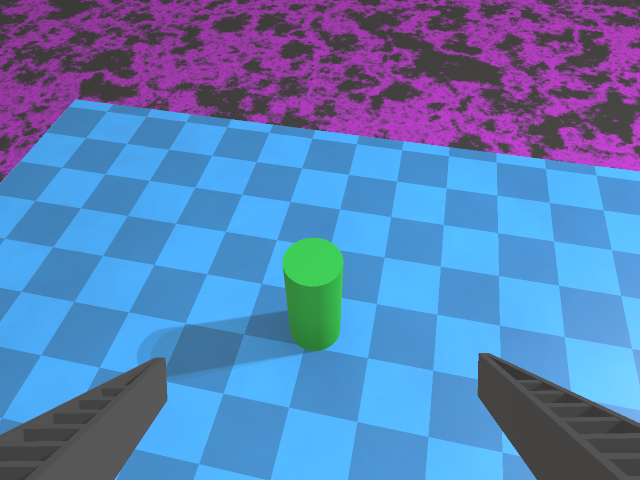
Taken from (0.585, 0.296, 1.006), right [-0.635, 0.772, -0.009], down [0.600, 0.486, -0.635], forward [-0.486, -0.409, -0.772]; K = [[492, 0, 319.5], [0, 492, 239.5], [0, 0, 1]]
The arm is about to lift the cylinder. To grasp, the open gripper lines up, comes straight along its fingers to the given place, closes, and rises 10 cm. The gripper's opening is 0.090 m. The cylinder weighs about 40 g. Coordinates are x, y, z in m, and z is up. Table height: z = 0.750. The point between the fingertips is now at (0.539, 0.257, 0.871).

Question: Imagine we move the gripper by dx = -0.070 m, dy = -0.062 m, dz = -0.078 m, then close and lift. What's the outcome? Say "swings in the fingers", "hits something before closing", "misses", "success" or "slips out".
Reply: success

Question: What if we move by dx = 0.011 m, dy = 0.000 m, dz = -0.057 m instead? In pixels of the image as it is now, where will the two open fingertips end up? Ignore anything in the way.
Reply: (181, 467) and (425, 463)

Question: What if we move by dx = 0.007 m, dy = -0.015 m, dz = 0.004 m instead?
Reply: (111, 358) and (423, 354)

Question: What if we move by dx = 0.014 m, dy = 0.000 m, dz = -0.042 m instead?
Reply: (165, 460) and (429, 456)

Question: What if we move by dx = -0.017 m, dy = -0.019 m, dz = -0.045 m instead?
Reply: (197, 366) and (427, 363)
